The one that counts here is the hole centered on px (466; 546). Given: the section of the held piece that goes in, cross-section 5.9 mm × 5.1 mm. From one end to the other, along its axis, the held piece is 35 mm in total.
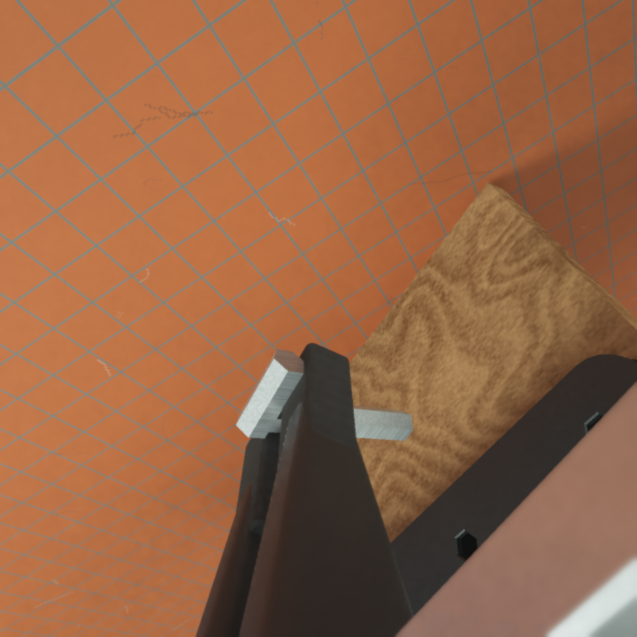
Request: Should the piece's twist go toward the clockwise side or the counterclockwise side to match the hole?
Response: clockwise

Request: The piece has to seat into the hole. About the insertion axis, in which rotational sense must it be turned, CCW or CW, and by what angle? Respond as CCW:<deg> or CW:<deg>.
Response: CW:5

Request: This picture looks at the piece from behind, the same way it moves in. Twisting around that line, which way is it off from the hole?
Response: Counterclockwise.

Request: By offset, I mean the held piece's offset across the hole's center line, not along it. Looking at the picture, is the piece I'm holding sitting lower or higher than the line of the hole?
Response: higher

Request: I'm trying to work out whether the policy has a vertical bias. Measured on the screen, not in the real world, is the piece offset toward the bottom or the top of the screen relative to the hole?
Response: Top

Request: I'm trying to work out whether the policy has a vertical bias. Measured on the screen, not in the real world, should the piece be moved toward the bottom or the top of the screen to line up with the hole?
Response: Bottom

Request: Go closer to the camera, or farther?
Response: Farther.
